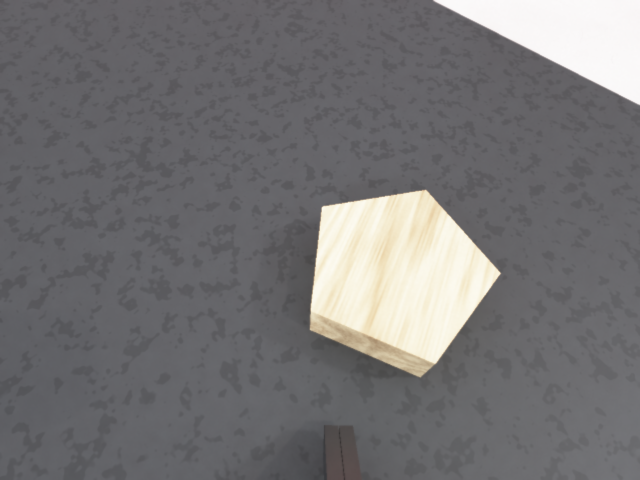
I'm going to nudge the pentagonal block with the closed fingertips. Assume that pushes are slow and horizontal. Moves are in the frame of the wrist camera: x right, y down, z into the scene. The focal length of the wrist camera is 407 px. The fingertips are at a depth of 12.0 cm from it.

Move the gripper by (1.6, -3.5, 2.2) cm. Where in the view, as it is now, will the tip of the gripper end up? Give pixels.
(379, 306)

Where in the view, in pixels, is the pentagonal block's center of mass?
(393, 274)

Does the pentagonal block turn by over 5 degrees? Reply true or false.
false
